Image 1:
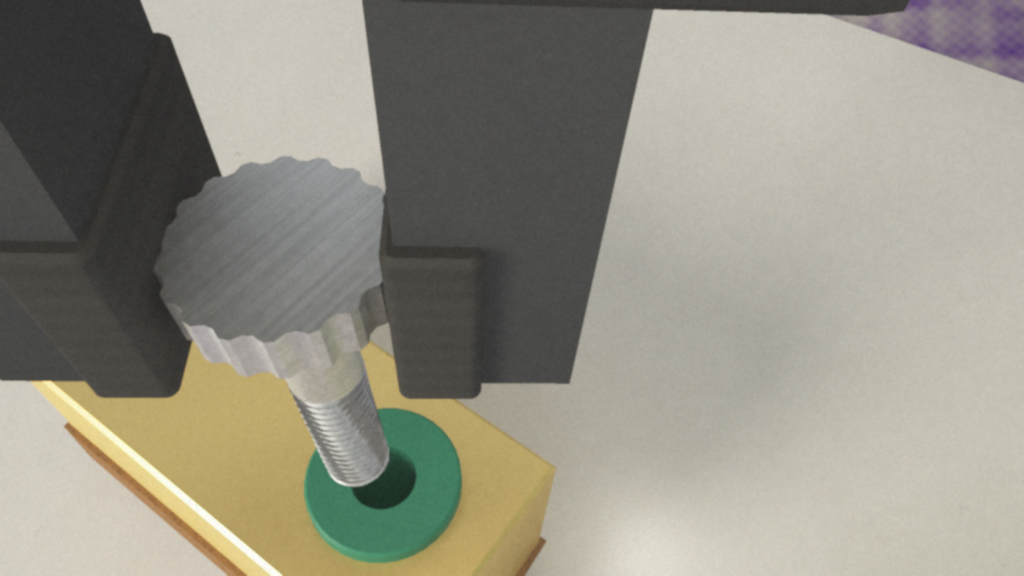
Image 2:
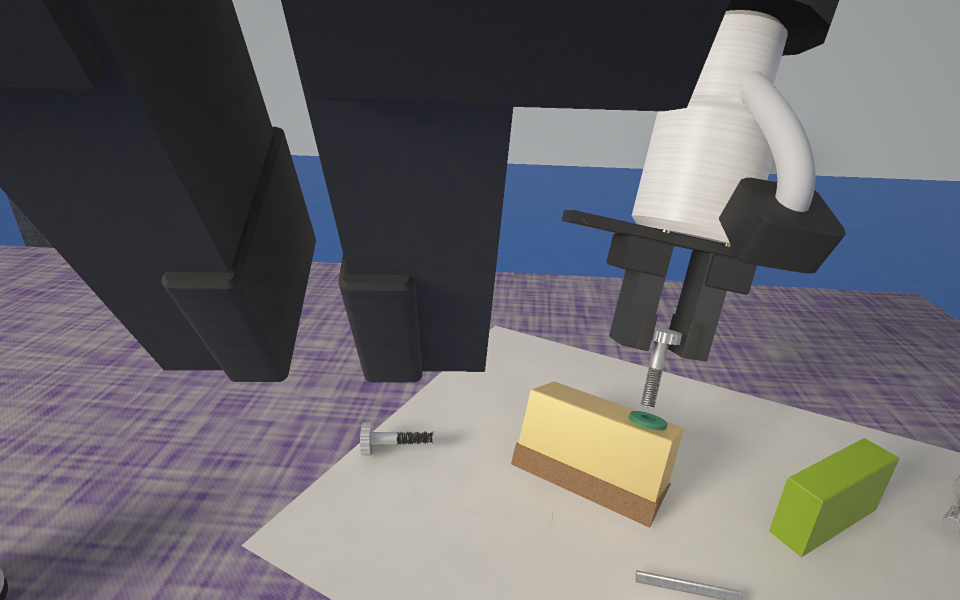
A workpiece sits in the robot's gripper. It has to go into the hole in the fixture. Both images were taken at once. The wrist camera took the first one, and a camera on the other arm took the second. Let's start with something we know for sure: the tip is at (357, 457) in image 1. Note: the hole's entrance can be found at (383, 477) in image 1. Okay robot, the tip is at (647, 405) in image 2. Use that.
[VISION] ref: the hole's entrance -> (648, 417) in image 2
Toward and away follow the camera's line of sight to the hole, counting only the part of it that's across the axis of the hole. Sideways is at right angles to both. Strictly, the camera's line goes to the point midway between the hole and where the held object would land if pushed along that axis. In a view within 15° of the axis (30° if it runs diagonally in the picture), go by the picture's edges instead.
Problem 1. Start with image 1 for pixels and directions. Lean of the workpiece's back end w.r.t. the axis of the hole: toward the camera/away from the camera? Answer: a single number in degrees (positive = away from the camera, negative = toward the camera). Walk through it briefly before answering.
If it were straight, the workpiece would be seen about 24° from end-on
It's seen about 26° from end-on
Its back end leans 26 - 24 = 2° away from the camera, so its tip points toward the camera
Answer: 2

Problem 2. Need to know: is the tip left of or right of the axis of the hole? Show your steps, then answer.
Tip at (357, 457), hole at (383, 477)
Gap along the axis ≈ 6.6 mm
Pushed straight in, it lands at (363, 478)
Its miss has a component of 19.3 px left
Scale that way ≈ 7.85 px/mm
Offset = 19.3 / 7.85 = 2.5 mm
Answer: Left

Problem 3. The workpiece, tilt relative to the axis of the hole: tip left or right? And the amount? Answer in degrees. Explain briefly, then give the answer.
Tip at (357, 457)
30 mm back along its center line: (308, 325)
If it were straight, that would be at (320, 328)
The difference has a component of 10.6 px left
At about 11.16 px/mm, that's 10.6 / 11.16 = 0.9 mm
Its back end leans asin(0.9 / 30) = 2° that way, so its tip points right
Answer: Right, 2 degrees
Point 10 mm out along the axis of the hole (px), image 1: (375, 445)
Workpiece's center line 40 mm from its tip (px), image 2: (663, 334)
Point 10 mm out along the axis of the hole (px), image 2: (653, 400)
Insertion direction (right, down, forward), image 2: [-0.21, 0.97, 0.15]
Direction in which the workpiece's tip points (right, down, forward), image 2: [-0.17, 0.98, 0.14]
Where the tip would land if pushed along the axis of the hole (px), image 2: (644, 417)
